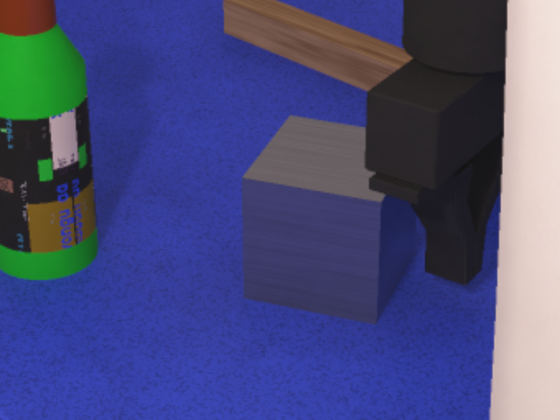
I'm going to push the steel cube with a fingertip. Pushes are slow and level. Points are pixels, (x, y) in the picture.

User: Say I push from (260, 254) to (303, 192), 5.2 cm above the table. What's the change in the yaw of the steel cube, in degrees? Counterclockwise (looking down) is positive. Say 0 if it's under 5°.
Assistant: -15
